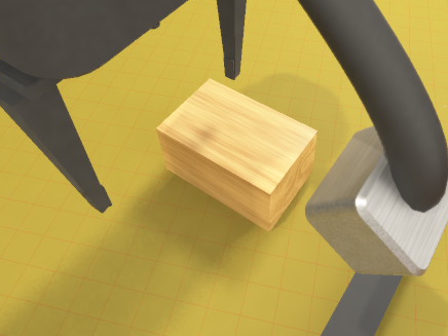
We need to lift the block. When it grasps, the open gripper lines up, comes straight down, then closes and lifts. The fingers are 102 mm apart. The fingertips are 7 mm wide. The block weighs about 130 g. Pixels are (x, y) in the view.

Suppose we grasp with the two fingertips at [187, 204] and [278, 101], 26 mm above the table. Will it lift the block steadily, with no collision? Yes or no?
Yes
